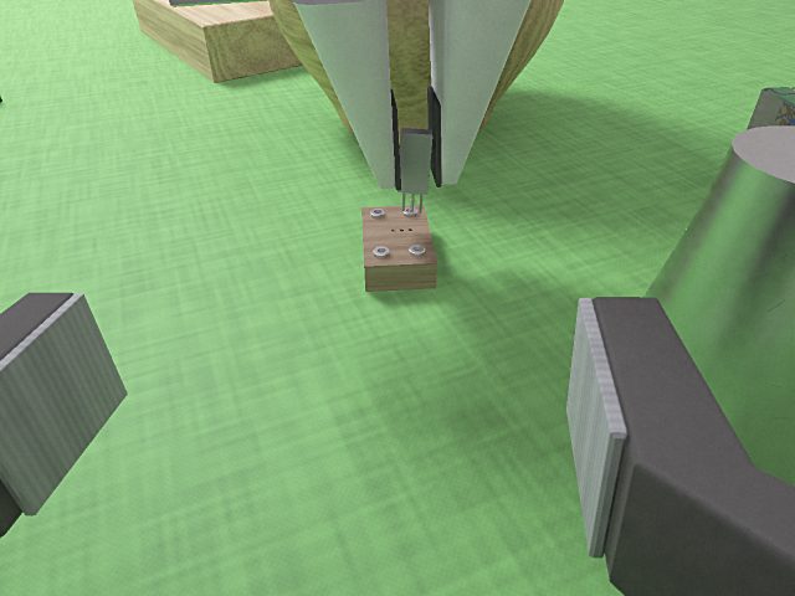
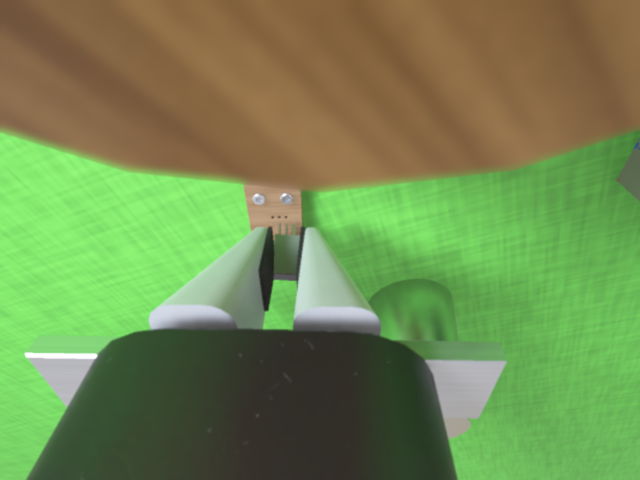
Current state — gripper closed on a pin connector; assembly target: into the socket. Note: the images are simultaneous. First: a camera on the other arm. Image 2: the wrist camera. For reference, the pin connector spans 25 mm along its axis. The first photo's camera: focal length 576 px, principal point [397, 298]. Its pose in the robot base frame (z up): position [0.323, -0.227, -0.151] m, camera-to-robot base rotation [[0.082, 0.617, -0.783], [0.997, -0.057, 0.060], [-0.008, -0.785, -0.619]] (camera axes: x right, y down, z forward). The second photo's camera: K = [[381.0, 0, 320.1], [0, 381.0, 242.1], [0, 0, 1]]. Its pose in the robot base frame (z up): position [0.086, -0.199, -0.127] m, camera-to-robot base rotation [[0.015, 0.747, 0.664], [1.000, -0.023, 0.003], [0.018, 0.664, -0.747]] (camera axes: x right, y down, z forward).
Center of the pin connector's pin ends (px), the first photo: [411, 211]
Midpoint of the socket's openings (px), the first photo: [401, 230]
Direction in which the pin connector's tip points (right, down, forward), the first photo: [-0.04, 0.74, 0.67]
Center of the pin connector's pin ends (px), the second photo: [286, 224]
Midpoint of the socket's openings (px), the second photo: [279, 217]
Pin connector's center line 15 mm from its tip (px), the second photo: [286, 254]
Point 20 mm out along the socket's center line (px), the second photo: [276, 253]
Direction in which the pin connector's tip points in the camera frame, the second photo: [-0.06, -0.71, 0.70]
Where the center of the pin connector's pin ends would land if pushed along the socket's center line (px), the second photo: [287, 215]
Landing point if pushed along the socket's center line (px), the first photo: [411, 227]

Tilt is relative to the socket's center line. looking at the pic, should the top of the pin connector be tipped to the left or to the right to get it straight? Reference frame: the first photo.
left

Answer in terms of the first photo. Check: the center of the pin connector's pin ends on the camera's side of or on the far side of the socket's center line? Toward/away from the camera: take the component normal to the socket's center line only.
Far side

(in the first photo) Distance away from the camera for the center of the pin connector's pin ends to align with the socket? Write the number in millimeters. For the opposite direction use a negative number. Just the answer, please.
-1

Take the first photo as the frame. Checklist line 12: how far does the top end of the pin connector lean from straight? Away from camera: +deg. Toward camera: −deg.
-4°

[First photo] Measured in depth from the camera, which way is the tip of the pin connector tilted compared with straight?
Away from the camera
